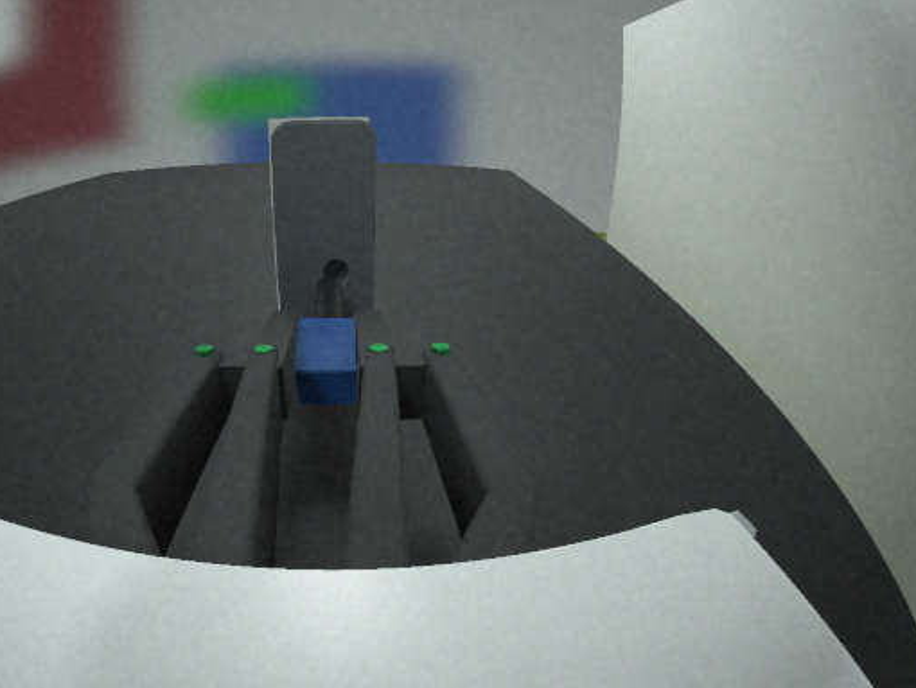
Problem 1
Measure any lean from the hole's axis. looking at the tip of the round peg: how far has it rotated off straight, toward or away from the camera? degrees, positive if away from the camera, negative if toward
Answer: -17°
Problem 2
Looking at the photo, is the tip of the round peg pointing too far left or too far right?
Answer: It's pointing too far right.
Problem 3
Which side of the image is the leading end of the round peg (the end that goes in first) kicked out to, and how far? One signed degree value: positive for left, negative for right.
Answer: -13°
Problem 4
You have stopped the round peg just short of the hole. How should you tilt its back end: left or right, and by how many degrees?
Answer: Right, 13°
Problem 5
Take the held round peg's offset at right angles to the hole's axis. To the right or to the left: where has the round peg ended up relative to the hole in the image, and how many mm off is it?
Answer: To the left, 3.8 mm
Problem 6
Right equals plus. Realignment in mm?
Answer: 3.8 mm
